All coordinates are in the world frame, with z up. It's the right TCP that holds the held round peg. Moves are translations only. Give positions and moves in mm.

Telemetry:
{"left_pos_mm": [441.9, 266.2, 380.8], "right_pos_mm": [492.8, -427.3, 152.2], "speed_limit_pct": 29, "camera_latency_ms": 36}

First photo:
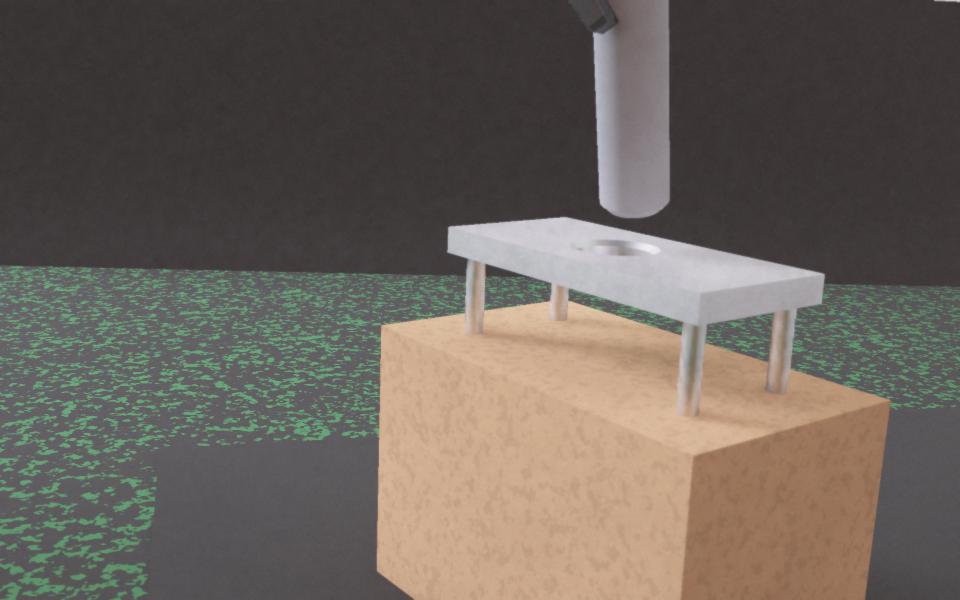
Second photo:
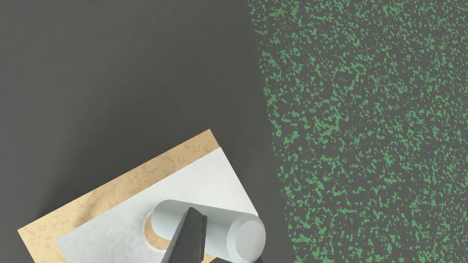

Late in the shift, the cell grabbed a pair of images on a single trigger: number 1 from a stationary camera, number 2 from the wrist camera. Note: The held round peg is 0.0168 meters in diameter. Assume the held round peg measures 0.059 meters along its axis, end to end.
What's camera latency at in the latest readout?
36 ms
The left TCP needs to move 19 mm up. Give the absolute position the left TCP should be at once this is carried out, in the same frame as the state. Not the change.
[441.9, 266.2, 399.8]
